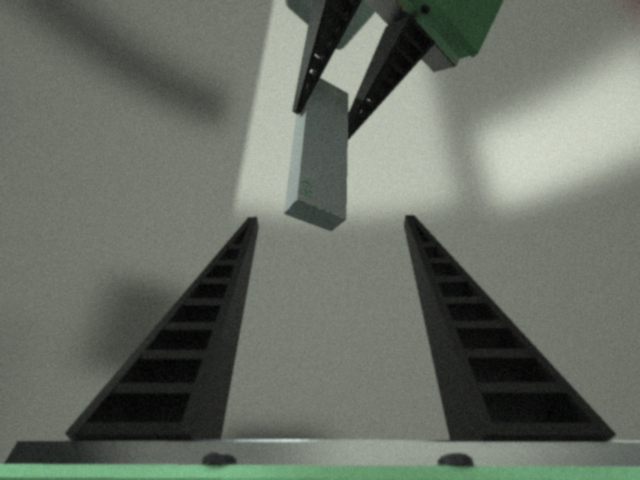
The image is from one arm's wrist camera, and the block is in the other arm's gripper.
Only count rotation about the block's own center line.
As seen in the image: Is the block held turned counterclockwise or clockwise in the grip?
counterclockwise

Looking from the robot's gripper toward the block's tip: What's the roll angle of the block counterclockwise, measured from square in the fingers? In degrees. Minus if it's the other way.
-9
